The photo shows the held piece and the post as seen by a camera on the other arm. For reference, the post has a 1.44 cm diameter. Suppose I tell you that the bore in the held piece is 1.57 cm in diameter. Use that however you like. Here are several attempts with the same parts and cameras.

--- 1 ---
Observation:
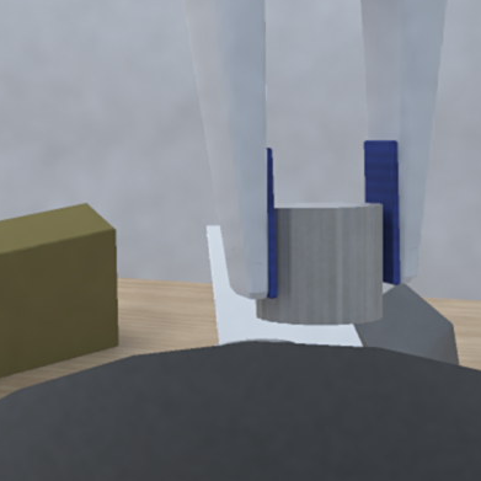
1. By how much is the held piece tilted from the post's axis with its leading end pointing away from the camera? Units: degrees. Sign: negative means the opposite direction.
-2
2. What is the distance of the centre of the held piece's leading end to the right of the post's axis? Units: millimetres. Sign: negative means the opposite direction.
10
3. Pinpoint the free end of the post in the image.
(255,347)
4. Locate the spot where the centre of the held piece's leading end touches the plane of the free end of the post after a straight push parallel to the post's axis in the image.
(319,339)

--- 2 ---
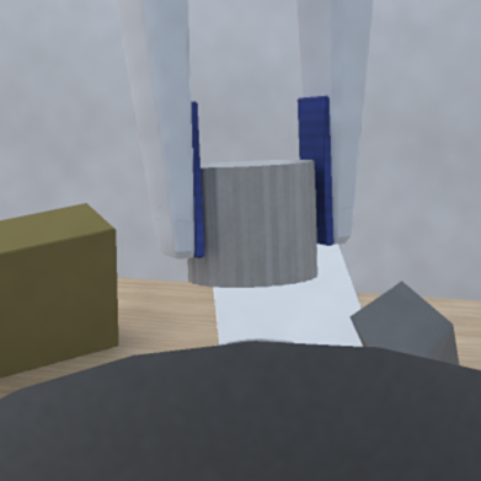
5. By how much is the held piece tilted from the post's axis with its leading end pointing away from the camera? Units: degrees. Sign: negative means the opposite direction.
0
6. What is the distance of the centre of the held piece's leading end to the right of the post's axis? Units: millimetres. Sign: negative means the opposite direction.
0
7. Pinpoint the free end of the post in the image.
(255,347)
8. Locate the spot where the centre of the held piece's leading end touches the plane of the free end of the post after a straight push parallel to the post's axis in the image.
(255,348)

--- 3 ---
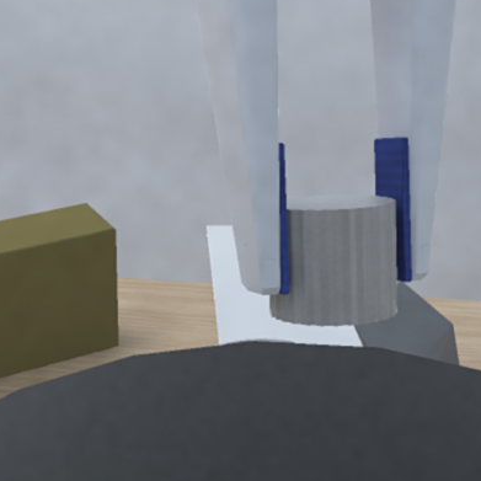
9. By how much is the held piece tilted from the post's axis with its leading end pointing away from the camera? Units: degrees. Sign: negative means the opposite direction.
2
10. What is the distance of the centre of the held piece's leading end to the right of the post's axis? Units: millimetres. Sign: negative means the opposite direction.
12
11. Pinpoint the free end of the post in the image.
(255,347)
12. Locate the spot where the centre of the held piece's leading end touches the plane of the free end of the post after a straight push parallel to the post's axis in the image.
(333,338)

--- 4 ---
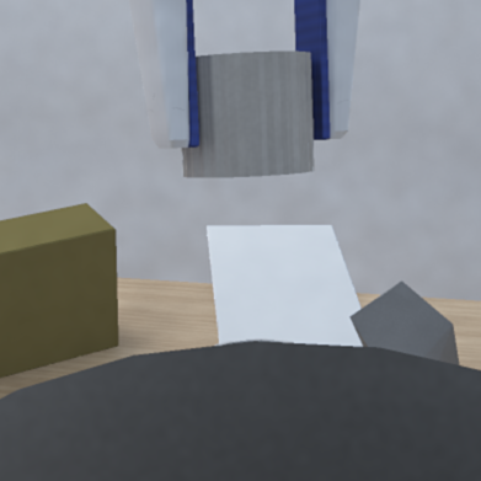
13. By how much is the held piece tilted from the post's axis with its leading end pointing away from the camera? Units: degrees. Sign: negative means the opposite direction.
0
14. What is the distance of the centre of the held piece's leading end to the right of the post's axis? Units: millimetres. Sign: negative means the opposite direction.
0
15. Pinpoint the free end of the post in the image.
(255,347)
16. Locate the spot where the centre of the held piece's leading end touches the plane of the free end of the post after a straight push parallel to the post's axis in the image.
(255,347)

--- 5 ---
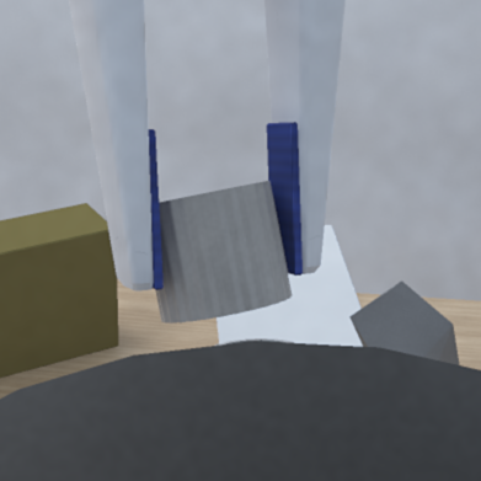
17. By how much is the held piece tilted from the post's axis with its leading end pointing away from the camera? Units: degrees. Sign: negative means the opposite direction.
-4
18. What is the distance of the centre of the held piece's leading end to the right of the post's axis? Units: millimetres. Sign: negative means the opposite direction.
-4
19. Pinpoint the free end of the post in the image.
(255,347)
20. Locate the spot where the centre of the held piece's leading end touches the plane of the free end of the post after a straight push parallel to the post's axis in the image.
(228,355)
